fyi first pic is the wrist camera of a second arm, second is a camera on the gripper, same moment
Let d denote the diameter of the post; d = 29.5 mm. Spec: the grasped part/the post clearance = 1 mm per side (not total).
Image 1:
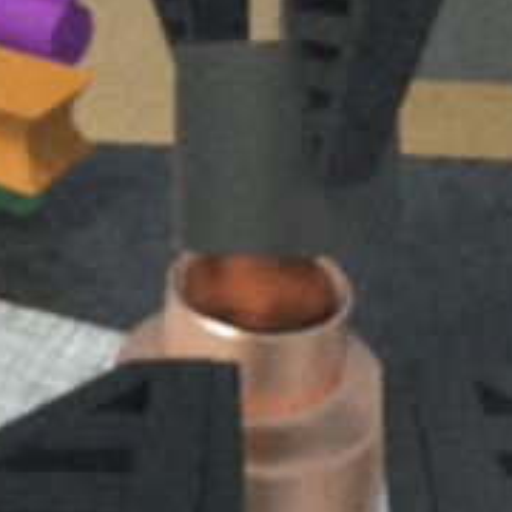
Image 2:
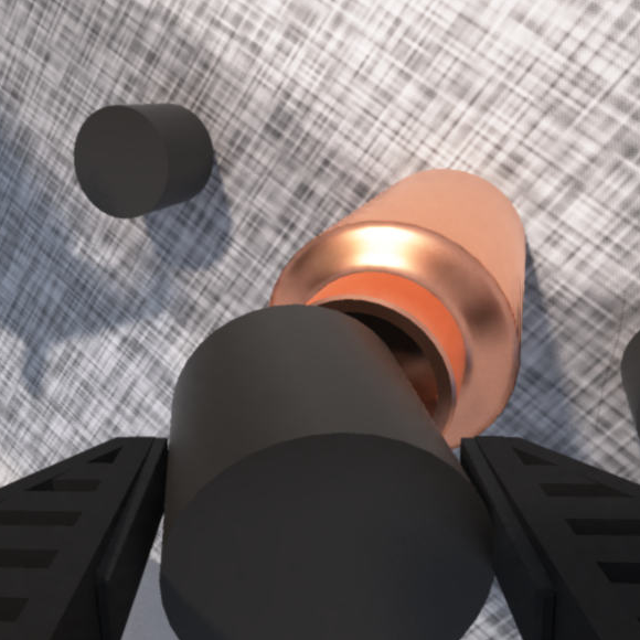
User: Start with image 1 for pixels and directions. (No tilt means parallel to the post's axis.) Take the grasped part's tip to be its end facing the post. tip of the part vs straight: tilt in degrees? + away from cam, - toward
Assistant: -28°
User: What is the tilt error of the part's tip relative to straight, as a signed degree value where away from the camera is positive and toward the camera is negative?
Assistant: -28°
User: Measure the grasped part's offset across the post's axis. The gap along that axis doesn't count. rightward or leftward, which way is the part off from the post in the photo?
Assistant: rightward
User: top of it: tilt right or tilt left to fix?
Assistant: right
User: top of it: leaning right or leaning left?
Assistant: left
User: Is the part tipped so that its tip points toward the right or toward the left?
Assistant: Its tip points toward the right.
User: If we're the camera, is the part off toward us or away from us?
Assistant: toward us
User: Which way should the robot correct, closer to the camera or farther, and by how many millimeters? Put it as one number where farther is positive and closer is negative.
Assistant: +7 mm
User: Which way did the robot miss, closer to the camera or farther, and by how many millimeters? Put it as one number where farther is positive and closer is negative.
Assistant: -7 mm
